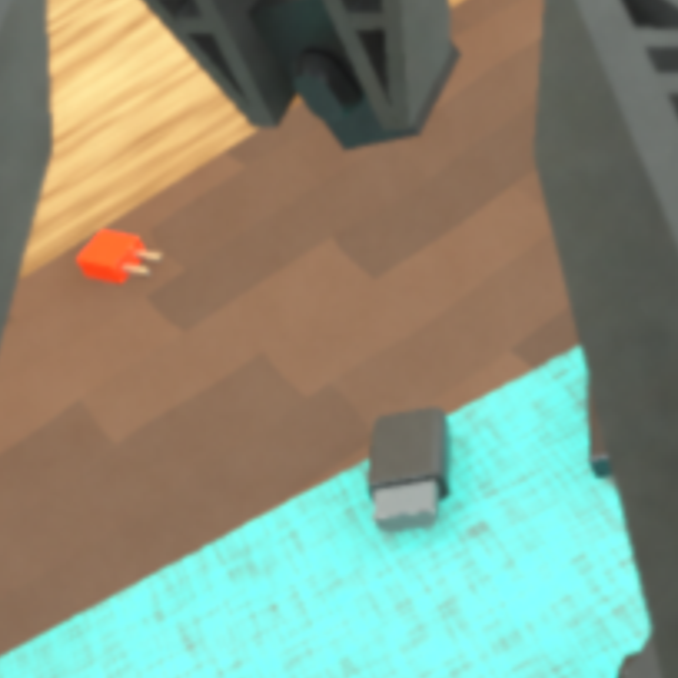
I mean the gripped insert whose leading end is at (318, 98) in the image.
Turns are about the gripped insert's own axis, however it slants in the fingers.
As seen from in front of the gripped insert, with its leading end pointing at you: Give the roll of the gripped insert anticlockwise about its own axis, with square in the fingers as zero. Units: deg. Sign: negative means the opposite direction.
13
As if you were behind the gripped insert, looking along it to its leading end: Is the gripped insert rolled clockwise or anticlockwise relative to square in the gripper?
clockwise
